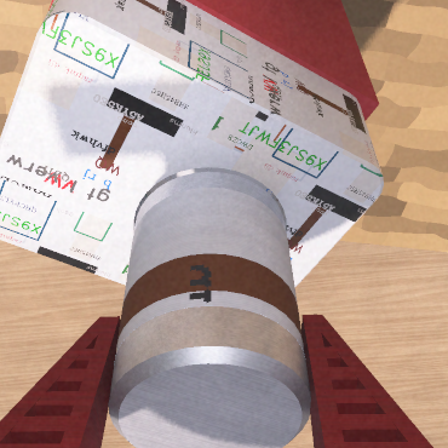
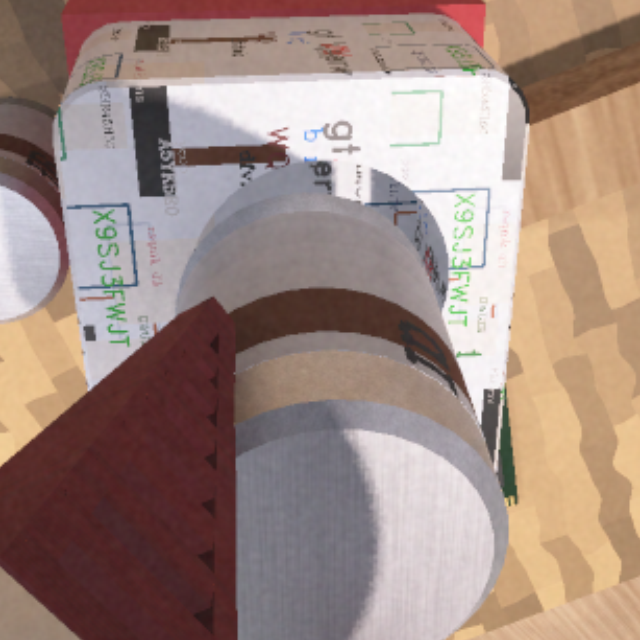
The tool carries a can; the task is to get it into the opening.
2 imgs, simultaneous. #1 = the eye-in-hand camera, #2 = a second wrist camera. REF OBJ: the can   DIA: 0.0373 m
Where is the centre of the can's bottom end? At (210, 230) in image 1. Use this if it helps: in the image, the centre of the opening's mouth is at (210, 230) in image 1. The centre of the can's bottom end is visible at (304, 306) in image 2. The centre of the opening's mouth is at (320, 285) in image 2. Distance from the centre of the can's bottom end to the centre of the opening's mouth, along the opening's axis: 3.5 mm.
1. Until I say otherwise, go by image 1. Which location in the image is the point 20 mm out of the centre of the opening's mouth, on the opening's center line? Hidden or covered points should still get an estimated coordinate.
(209, 286)

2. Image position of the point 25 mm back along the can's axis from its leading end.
(210, 301)

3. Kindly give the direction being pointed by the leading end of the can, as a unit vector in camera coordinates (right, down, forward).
[-0.03, -0.67, 0.74]

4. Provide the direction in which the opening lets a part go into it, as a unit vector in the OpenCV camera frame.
[-0.01, -0.70, 0.71]

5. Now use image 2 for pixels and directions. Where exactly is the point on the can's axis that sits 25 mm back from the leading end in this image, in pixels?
(314, 399)

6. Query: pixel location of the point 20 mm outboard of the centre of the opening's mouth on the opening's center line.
(336, 352)

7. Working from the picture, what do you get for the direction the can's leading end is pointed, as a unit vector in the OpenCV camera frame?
[-0.08, -0.50, 0.86]

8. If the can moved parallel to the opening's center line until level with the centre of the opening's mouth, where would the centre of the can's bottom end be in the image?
(302, 295)

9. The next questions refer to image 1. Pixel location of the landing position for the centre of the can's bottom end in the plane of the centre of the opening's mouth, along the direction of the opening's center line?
(210, 221)

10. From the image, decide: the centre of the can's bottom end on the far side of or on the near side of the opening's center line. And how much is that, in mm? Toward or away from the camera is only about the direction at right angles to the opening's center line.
3.2 mm to the near side

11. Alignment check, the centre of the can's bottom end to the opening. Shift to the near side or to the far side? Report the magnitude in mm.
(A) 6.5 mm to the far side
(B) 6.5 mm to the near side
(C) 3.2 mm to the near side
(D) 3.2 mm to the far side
D

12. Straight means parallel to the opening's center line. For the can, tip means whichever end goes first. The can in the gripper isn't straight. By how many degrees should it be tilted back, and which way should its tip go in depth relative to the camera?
2°, tip toward the camera

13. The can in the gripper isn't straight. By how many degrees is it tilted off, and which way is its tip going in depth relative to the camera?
2°, tip away from the camera
